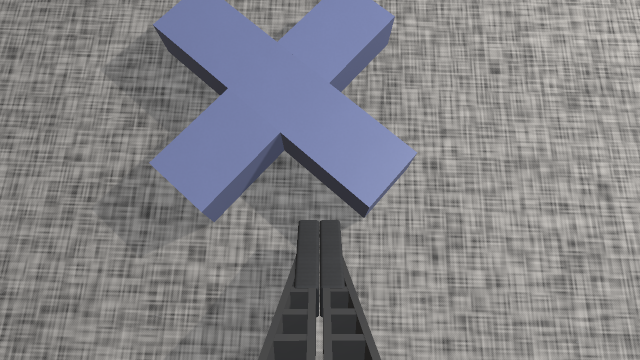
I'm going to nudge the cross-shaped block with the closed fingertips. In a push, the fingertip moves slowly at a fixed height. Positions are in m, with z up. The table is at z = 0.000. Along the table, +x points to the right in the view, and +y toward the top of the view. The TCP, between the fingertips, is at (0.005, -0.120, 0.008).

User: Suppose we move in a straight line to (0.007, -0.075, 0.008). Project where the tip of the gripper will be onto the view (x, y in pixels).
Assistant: (325, 120)

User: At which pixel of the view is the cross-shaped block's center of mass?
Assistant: (280, 97)

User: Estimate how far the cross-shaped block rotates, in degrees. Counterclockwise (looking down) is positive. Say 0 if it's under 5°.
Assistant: 23
